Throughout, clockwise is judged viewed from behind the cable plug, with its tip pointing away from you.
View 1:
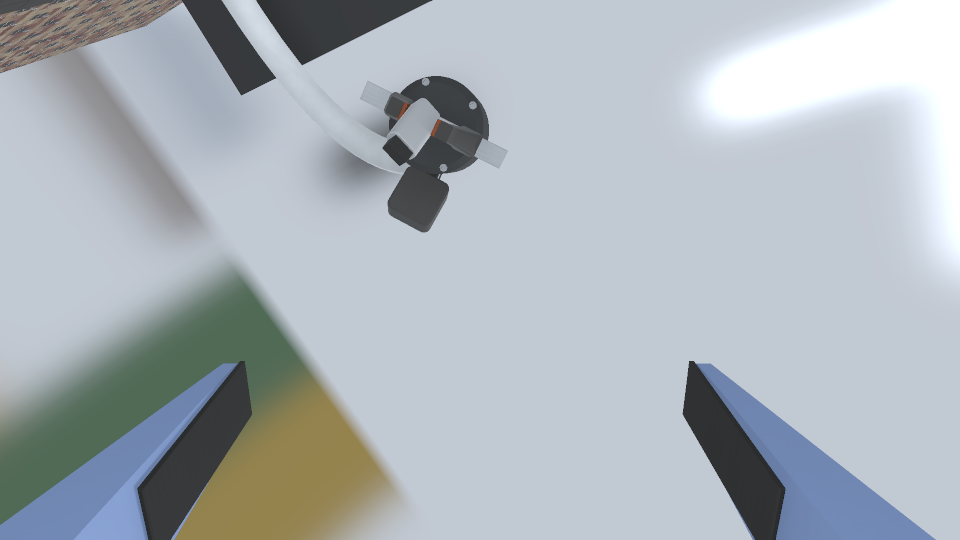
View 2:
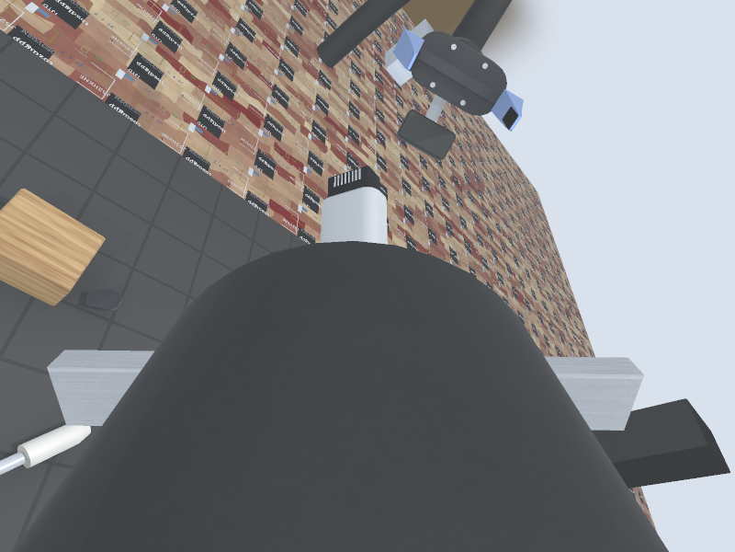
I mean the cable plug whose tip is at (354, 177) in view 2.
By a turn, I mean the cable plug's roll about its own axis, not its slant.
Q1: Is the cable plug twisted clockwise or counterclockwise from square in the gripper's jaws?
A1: Counterclockwise

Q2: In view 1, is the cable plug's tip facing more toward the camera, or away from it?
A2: Toward
